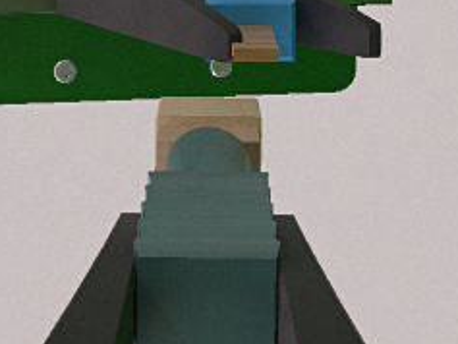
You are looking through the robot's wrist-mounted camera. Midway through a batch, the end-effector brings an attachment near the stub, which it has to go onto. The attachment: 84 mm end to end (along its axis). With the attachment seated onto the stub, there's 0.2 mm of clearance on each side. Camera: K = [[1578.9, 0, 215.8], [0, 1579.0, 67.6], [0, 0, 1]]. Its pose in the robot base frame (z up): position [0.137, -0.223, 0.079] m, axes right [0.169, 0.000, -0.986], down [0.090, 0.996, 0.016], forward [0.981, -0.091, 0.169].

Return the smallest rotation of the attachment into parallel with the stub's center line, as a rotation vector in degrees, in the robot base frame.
[0, 0, 0]

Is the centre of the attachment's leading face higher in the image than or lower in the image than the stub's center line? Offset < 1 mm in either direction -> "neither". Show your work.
Leading end at (208, 129), stub at (255, 55)
Gap along the axis ≈ 0.7 mm
Pushed straight on, it lands at (208, 128)
Its miss has a component of 72.7 px down in the image
Scale that way ≈ 7.56 px/mm
Offset = 72.7 / 7.56 = 9.6 mm
Answer: Lower

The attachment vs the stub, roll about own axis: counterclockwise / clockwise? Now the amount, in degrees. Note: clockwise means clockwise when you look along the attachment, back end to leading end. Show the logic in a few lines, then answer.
Across its leading end, its midline runs from (159, 128) to (258, 129)
Matched to the stub, that would run from (159, 129) to (258, 128)
So it's rolled about 1° clockwise
Answer: Clockwise, 1°

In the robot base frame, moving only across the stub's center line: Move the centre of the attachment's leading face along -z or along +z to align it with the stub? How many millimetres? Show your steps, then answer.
Move right ≈ 6.2 mm, along [0.17, 0.00, -0.99]
Move down in the image ≈ -9.6 mm, along [0.22, 0.97, 0.04]
z: 6.2 × -0.99 + -9.6 × 0.04 = -6.5 mm
Answer: -z, 6.5 mm

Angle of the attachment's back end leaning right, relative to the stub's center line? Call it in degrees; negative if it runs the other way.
0

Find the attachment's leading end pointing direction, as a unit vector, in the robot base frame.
[0.96, -0.23, 0.17]

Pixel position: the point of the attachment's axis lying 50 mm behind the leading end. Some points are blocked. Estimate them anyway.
(207, 217)

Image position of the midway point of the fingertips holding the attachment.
(207, 234)

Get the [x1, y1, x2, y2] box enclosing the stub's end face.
[232, 48, 278, 61]

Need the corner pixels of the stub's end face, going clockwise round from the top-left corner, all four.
(232, 49), (278, 48), (278, 61), (232, 61)

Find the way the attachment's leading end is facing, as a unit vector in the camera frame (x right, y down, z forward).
[0.00, -0.14, 0.99]

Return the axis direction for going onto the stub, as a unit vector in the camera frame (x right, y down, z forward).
[0.00, -0.14, 0.99]

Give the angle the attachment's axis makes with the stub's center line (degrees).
0°
